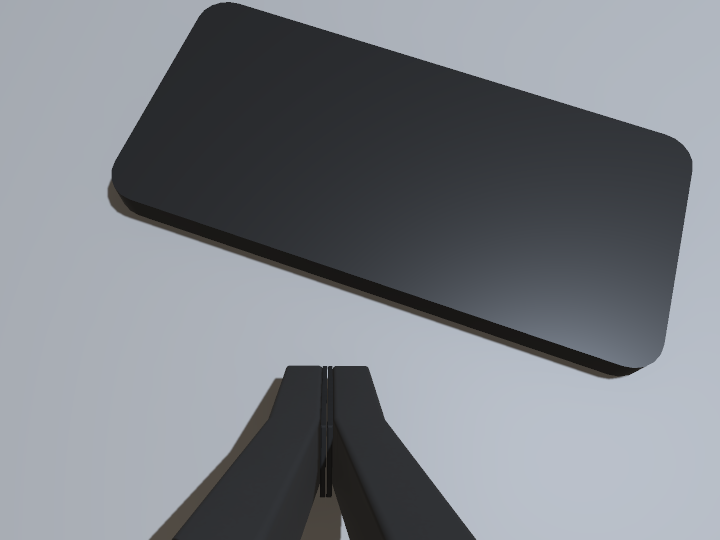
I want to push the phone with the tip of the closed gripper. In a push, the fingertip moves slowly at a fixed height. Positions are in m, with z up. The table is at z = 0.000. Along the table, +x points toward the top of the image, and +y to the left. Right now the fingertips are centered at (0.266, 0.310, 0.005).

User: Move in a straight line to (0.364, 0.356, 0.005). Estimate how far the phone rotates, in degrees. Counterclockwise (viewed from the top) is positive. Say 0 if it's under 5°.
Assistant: -27

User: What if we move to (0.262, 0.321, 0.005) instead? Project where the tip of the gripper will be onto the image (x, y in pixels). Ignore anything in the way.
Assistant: (286, 410)
